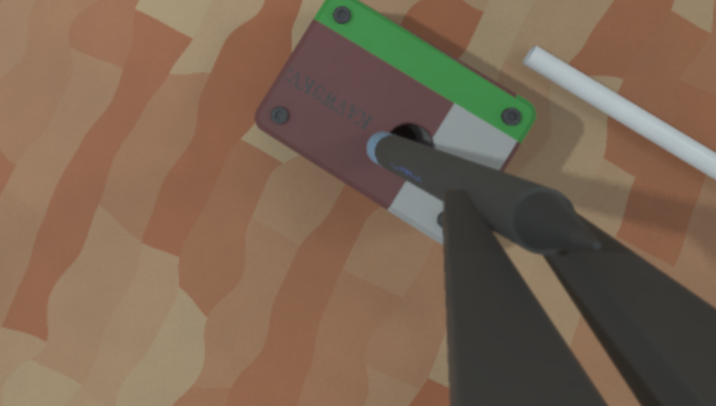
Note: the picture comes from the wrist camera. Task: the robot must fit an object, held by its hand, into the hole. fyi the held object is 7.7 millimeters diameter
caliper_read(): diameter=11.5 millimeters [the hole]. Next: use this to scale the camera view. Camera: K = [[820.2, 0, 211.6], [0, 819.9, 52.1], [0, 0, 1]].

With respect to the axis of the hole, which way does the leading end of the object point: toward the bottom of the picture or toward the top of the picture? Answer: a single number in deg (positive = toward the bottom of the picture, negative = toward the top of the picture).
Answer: -3

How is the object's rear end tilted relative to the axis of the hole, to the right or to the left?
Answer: right

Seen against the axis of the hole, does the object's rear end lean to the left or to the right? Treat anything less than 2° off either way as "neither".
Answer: right

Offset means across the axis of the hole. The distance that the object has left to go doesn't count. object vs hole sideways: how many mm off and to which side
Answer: 6.5 mm, left

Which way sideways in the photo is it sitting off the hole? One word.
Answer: left

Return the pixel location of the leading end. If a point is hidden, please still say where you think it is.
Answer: (382, 147)

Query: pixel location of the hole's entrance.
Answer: (409, 147)

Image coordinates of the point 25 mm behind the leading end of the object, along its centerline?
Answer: (404, 158)

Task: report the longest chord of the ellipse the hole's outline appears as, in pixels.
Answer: 50

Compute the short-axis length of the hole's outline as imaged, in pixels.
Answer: 48

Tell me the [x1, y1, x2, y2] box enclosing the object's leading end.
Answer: [370, 135, 394, 159]

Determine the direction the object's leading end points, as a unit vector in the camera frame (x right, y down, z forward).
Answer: [0.02, 0.03, 1.00]

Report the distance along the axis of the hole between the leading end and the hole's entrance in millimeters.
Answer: Hard to tell when looking along the axis: roughly 0 to 10 mm. A look from the side would help.

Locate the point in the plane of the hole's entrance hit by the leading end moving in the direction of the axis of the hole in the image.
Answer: (381, 147)

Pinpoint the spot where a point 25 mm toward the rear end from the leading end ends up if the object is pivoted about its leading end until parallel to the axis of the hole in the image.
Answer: (392, 151)
